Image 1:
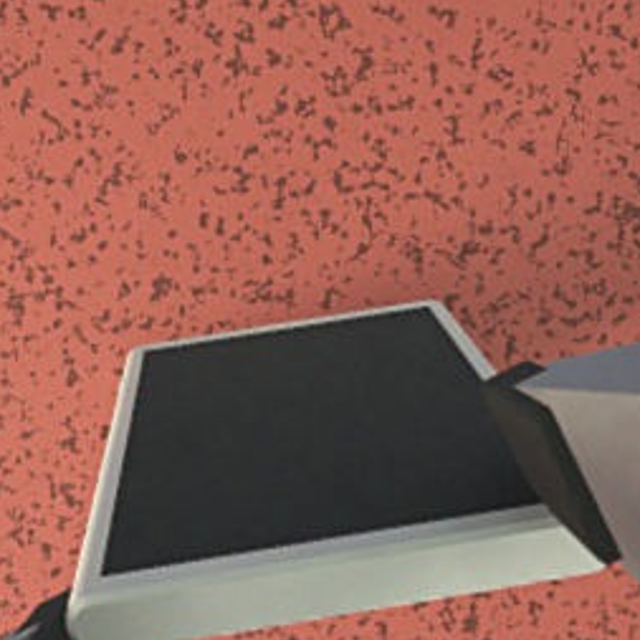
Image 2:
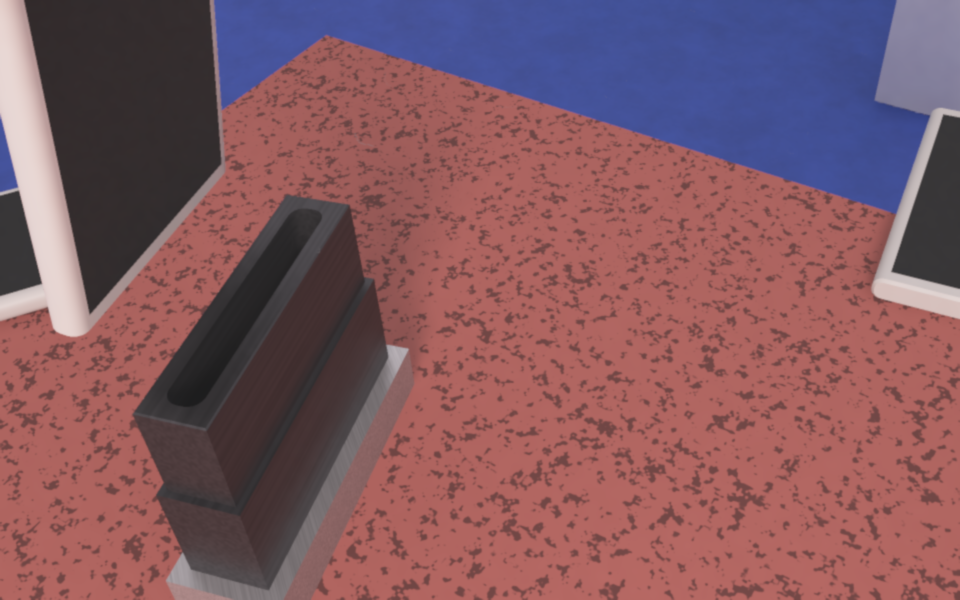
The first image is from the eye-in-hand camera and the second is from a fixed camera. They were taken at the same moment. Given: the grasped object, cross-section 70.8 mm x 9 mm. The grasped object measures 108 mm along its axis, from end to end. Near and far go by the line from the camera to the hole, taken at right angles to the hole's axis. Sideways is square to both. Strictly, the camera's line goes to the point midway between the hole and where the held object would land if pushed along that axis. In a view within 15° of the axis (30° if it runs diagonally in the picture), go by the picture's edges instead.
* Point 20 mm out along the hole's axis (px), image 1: (291, 484)
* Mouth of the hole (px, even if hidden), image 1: (291, 462)
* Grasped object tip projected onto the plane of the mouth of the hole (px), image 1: (288, 336)
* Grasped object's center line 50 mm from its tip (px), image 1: (307, 422)
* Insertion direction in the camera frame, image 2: [0.07, 0.72, 0.69]
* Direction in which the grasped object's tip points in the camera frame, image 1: [-0.09, -0.34, 0.94]
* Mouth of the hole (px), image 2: (250, 298)
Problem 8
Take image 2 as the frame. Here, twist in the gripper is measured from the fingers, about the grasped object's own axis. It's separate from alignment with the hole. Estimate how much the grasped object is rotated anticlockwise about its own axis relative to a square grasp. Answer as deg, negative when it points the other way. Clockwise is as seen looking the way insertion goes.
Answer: -18
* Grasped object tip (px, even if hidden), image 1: (288, 341)
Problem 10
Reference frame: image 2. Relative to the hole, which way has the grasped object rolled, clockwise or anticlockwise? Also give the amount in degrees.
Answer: Clockwise, 1°
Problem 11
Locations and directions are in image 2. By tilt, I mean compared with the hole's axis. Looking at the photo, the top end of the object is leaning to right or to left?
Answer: right
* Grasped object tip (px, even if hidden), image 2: (146, 242)
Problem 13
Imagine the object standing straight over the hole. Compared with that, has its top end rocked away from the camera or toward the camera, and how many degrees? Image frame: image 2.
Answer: Toward the camera, 5 degrees.
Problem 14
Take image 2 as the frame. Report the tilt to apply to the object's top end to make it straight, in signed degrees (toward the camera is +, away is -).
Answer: -5°
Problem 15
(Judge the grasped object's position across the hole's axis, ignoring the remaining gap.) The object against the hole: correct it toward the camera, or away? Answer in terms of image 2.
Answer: toward the camera
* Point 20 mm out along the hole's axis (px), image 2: (232, 237)
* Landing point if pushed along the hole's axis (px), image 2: (156, 268)
